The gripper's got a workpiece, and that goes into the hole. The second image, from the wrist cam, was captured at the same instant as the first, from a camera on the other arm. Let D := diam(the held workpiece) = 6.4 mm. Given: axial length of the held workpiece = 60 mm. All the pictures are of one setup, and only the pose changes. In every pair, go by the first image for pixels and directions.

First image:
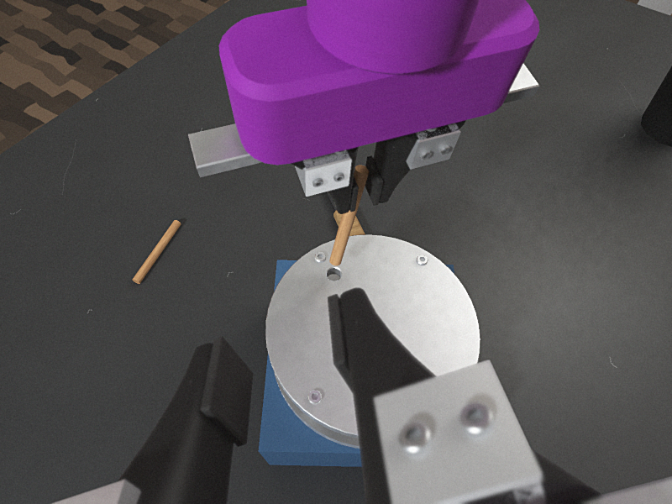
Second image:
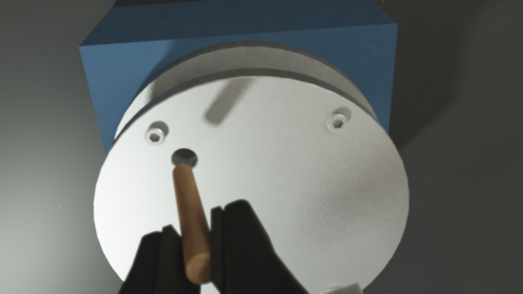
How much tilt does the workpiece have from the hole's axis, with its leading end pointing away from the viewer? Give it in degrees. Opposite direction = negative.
-14.5
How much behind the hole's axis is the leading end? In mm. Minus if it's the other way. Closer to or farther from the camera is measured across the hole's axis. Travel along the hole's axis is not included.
2
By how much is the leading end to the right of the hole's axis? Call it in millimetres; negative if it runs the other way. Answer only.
0
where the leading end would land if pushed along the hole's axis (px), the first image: [334, 271]
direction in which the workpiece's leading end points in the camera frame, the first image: [-0.20, 0.70, 0.68]

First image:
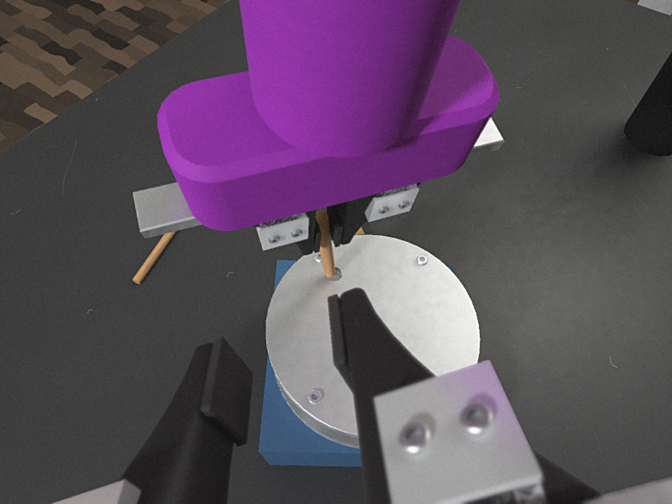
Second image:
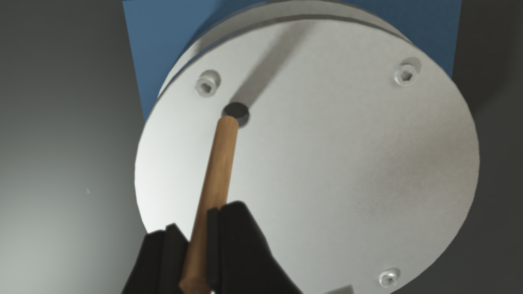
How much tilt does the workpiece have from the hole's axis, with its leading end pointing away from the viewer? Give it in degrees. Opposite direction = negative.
6.3
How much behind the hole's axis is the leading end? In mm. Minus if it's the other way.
-1
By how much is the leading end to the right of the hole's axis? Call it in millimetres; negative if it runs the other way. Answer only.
-2
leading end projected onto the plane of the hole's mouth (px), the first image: [329, 275]
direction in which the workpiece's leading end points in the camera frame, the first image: [0.05, 0.43, 0.90]

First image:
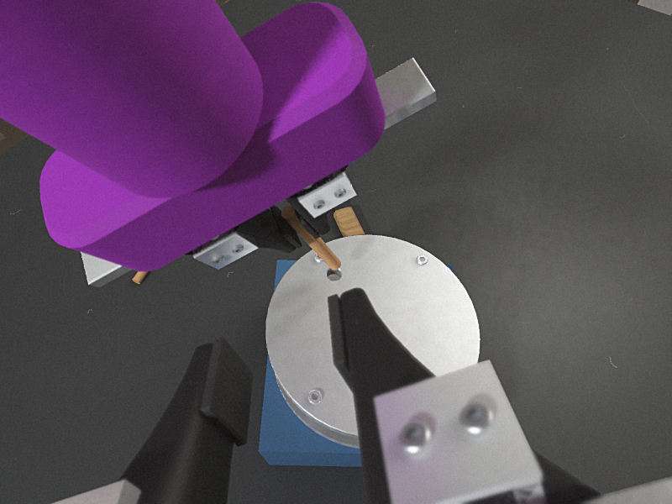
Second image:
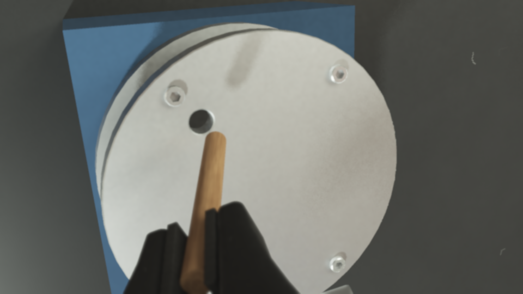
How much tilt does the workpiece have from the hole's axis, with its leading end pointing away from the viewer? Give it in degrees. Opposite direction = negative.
8.2
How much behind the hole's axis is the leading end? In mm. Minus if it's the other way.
-2
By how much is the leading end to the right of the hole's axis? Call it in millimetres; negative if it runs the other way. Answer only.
0
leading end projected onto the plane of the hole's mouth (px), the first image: [334, 277]
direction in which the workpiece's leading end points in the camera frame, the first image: [0.32, 0.39, 0.86]

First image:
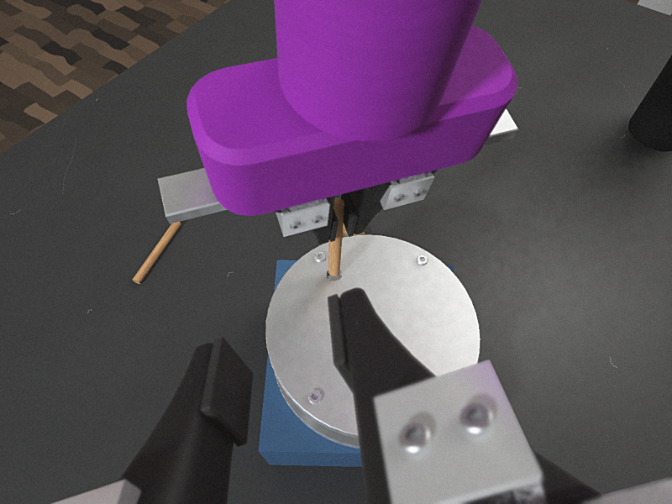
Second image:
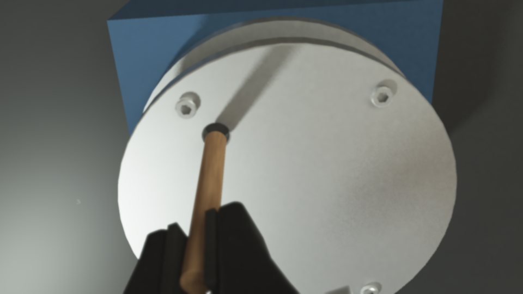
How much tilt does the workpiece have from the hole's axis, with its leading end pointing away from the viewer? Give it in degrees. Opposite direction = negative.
0.0
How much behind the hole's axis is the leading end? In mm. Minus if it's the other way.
0
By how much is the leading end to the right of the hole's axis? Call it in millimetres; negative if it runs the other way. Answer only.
0
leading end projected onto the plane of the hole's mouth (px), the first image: [334, 274]
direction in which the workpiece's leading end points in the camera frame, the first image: [-0.02, 0.52, 0.85]
